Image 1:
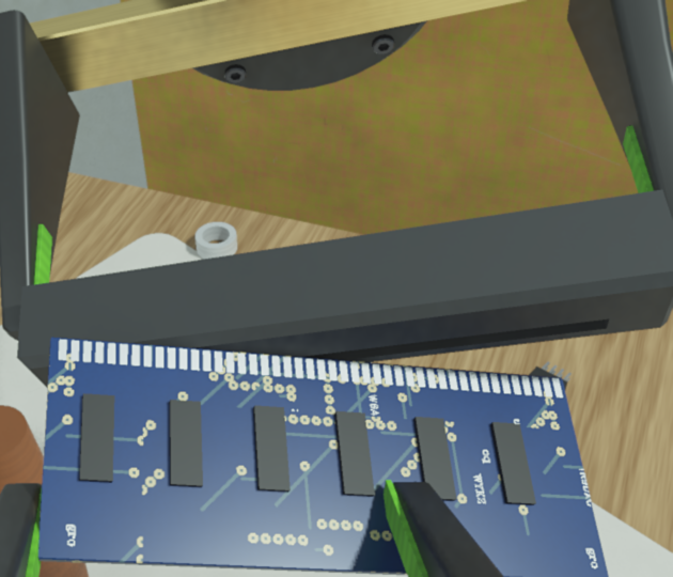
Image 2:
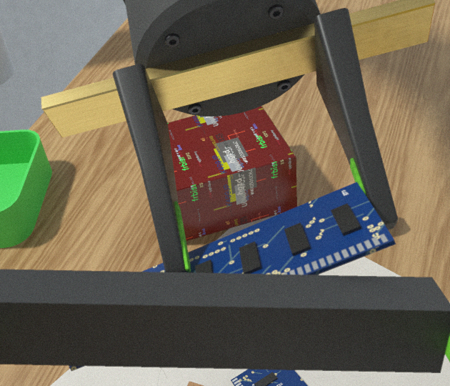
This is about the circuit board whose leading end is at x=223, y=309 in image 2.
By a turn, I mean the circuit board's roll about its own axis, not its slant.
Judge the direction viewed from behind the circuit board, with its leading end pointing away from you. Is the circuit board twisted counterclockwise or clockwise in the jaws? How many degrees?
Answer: Clockwise, 11°

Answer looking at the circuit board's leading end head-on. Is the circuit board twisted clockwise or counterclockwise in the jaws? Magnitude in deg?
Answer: Counterclockwise, 11°
